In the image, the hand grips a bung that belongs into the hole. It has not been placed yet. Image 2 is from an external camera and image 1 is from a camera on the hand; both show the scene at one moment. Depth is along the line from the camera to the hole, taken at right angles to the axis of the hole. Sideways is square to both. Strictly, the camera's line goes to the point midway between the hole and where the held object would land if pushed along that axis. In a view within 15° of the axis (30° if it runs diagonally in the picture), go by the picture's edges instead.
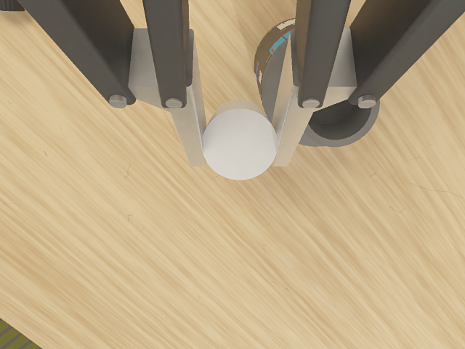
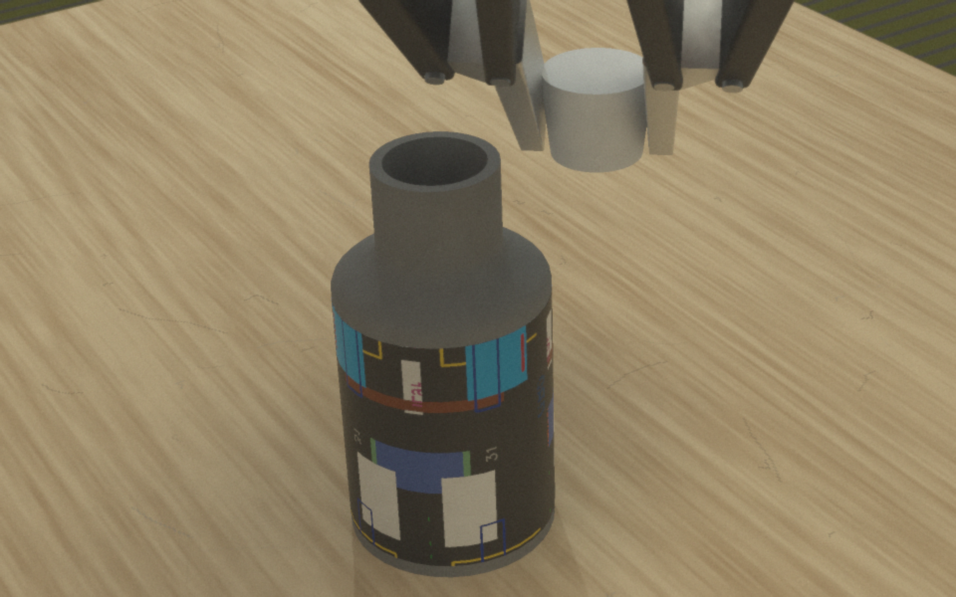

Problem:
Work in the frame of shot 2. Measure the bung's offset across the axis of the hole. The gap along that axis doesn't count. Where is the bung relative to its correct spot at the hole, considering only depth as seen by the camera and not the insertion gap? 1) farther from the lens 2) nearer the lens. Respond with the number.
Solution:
1
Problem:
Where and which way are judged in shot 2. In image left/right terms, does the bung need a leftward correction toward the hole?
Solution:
Yes
